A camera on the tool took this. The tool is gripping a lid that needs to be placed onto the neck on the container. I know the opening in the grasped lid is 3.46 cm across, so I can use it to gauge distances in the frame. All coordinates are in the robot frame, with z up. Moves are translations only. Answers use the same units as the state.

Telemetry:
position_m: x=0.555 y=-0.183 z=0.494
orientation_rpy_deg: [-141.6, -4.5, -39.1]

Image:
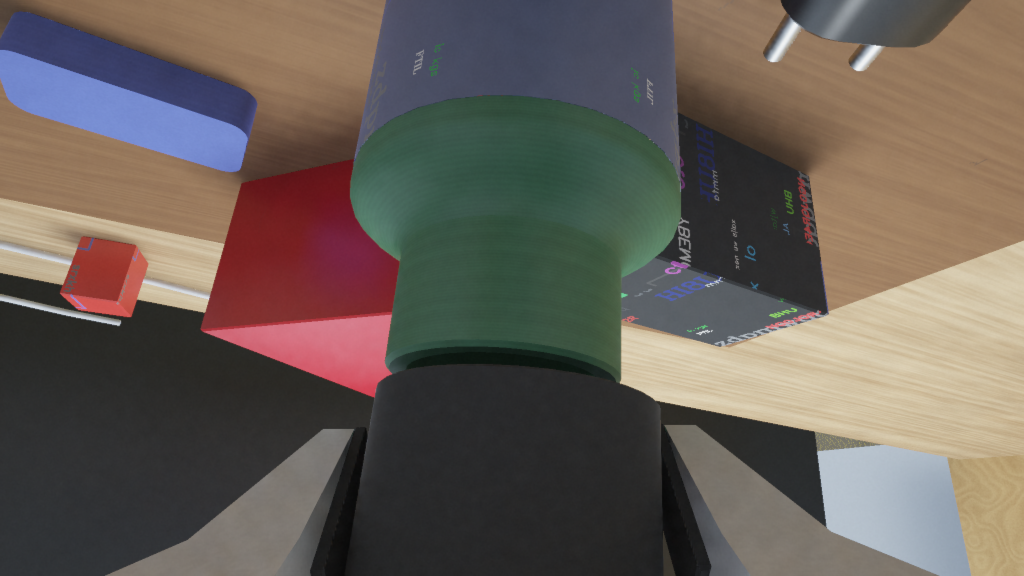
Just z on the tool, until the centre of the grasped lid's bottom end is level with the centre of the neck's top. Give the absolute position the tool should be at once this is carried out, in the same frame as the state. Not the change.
x=0.555 y=-0.183 z=0.491
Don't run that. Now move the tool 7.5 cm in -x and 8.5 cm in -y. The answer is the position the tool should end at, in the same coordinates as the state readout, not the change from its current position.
x=0.480 y=-0.268 z=0.494
